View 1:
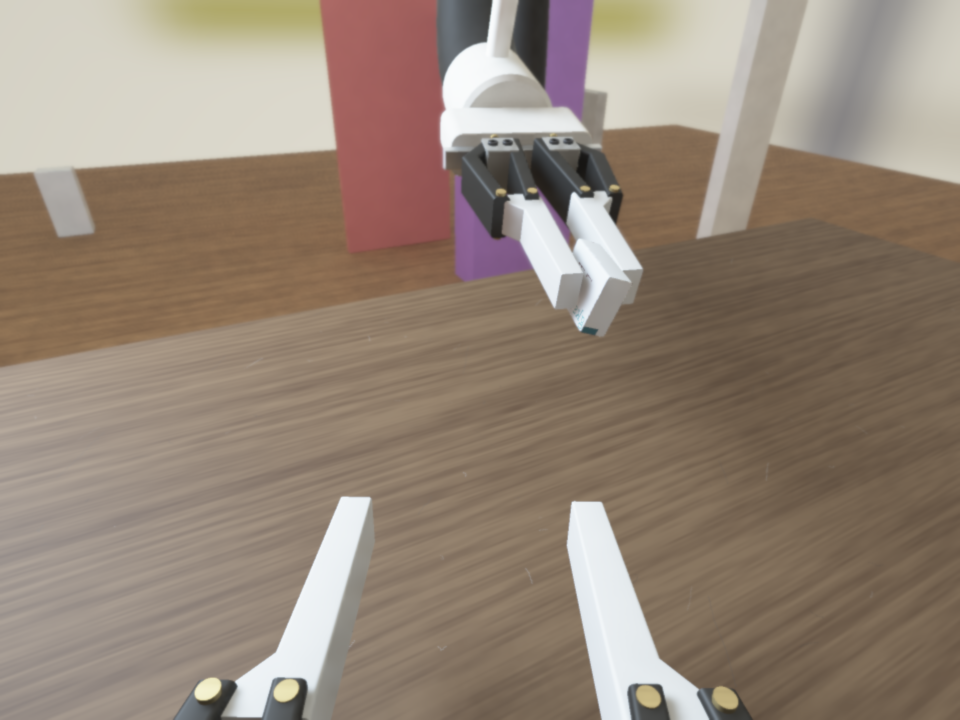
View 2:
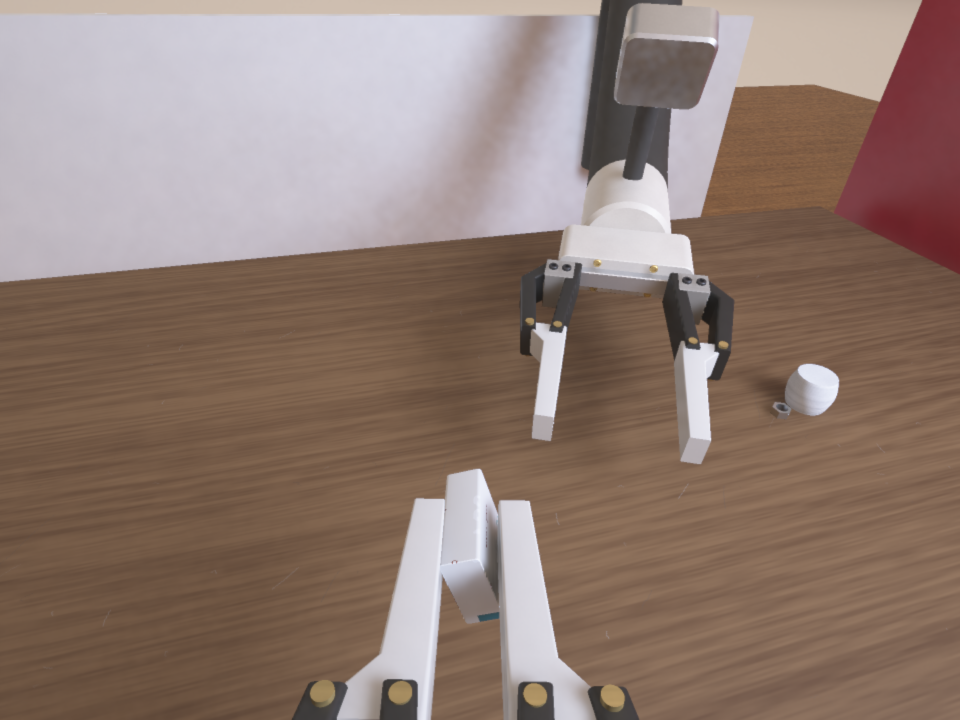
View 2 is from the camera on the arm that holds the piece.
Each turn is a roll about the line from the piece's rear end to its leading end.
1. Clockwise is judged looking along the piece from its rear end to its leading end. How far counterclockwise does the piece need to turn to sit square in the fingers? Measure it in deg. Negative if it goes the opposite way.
-17.4

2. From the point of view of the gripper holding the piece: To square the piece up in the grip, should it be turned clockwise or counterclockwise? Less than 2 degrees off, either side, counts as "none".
Clockwise

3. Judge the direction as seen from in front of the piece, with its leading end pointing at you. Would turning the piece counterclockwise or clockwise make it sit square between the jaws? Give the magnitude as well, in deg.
Counterclockwise, 17.4 degrees

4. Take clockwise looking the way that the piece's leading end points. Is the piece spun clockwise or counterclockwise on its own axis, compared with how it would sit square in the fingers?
Counterclockwise
